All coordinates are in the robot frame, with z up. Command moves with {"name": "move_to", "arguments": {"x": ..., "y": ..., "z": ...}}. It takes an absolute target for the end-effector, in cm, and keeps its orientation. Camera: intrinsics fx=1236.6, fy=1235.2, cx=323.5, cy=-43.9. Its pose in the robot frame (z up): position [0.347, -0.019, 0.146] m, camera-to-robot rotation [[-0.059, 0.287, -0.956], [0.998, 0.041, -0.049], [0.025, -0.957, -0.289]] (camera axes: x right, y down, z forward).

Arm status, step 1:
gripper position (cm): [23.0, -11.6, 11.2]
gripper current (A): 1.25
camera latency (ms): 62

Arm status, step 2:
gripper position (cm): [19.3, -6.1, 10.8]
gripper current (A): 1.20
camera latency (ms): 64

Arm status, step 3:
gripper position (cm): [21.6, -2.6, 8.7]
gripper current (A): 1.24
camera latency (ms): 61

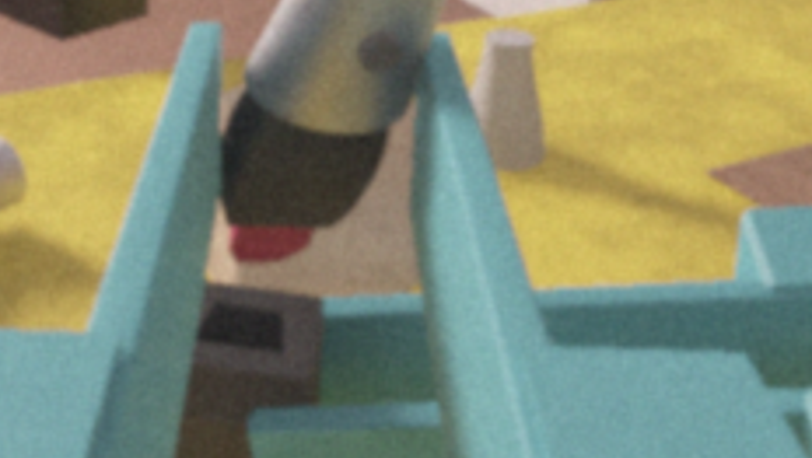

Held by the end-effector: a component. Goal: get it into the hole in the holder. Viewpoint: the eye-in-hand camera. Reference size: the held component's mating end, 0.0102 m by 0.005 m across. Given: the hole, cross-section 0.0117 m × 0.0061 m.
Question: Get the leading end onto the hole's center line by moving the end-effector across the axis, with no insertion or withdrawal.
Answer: {"name": "move_to", "arguments": {"x": 22.0, "y": -2.7, "z": 8.6}}
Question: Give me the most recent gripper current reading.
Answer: 1.24 A
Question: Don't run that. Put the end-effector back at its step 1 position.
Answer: {"name": "move_to", "arguments": {"x": 23.0, "y": -11.6, "z": 11.2}}
